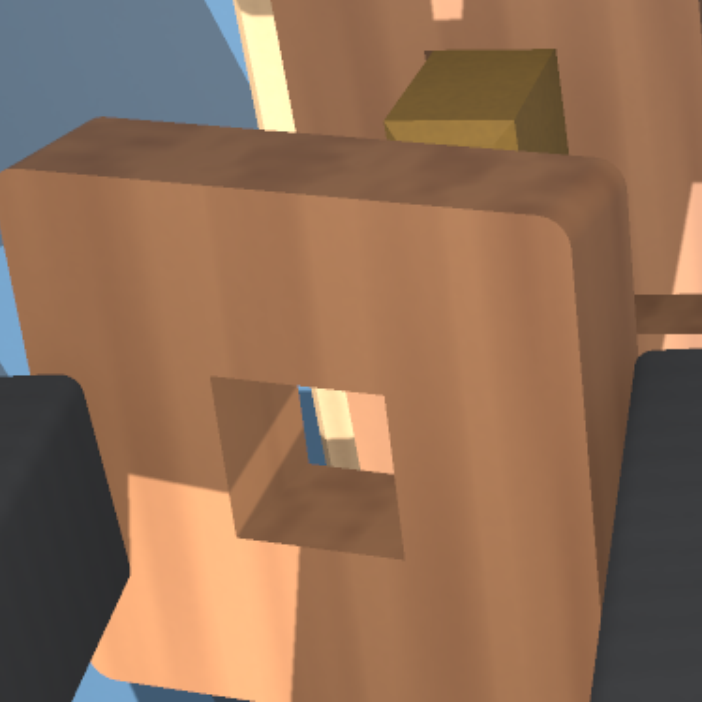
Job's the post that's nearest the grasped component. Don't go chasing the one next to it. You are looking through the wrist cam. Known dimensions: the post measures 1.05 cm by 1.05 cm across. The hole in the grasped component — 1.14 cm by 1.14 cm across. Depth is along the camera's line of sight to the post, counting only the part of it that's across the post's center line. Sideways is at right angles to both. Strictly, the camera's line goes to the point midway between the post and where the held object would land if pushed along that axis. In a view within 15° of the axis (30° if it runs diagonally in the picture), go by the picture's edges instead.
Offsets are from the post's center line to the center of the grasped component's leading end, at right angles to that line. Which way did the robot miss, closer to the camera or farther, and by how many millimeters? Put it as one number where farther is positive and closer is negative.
-2.4 mm

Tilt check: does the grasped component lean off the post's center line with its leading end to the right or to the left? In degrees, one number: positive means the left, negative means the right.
-10

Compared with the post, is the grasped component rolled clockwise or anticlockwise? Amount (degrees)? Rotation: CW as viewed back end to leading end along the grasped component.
Clockwise, 1°

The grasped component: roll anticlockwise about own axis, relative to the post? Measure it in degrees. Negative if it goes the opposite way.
-1
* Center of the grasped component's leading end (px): [378, 397]
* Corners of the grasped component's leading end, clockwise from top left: [80, 112], [626, 157], [661, 667], [169, 598]
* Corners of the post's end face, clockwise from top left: [398, 144], [494, 144], [506, 230], [413, 230]
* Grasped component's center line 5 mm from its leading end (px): [340, 436]
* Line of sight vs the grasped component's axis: 40°

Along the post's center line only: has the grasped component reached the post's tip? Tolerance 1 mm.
No
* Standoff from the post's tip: 31.0 mm
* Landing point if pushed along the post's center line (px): [496, 181]
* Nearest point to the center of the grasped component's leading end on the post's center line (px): [325, 403]
